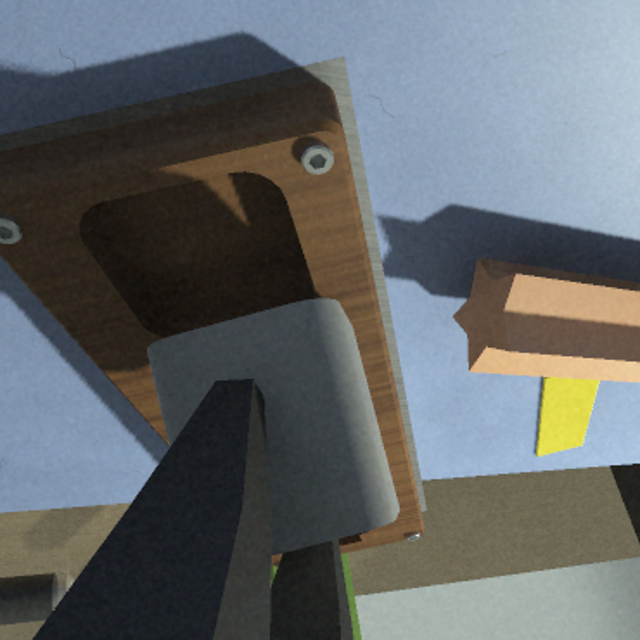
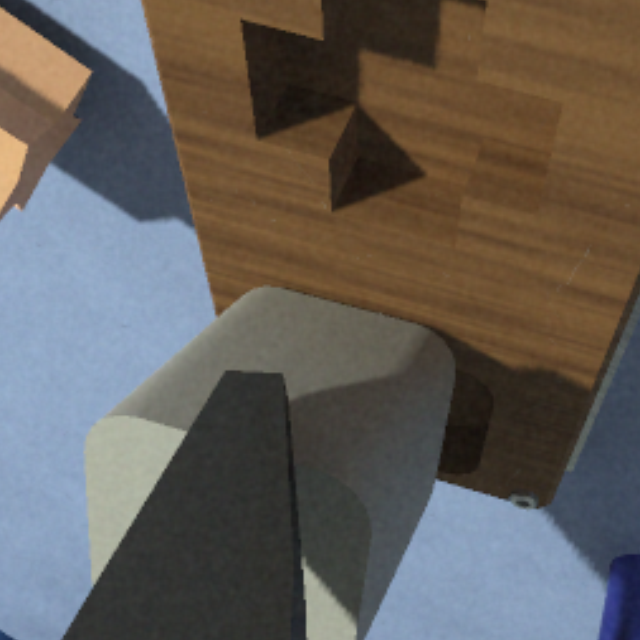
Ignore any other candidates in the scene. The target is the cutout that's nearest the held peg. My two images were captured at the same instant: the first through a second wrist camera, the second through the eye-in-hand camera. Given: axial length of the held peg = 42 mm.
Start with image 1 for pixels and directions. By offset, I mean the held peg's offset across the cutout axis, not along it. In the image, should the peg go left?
Yes

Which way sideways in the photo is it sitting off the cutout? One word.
right

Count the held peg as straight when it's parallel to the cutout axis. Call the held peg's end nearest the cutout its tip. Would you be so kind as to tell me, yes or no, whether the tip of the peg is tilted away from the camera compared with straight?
No

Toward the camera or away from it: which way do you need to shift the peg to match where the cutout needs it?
Toward

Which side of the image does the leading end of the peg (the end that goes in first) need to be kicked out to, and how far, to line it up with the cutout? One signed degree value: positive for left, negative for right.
-9°

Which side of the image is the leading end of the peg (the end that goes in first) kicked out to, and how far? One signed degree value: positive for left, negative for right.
9°

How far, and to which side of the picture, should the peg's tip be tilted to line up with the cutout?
9° to the right
